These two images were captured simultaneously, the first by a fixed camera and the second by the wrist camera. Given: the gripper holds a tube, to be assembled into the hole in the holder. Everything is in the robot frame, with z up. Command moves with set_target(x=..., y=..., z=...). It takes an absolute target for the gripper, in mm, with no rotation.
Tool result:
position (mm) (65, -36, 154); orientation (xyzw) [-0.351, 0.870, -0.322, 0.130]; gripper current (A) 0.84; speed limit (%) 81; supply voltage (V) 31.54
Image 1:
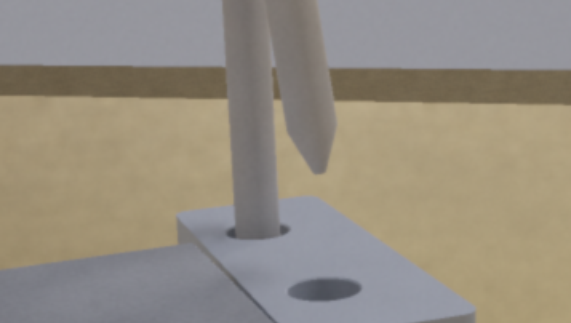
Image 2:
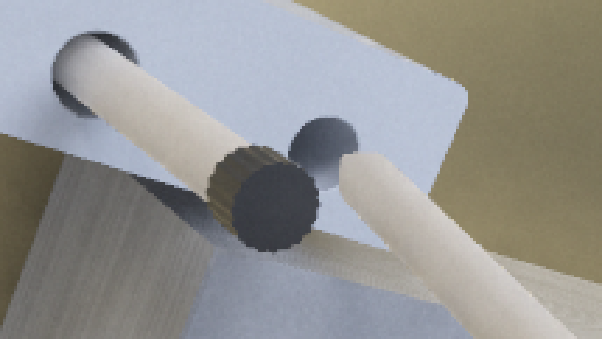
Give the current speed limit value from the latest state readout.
81%
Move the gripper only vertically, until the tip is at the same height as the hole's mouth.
set_target(x=65, y=-36, z=137)
